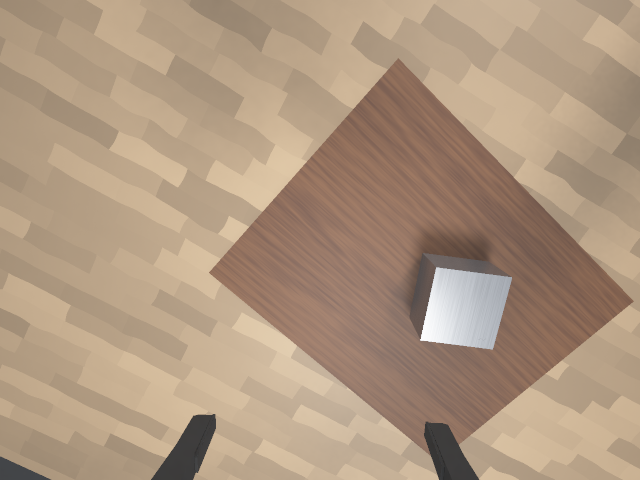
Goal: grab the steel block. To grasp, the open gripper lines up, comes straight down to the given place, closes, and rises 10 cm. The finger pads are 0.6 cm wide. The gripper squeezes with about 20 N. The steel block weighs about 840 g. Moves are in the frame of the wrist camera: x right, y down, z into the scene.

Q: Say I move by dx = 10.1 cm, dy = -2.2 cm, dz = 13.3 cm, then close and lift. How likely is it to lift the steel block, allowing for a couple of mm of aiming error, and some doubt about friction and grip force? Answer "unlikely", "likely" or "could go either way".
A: likely
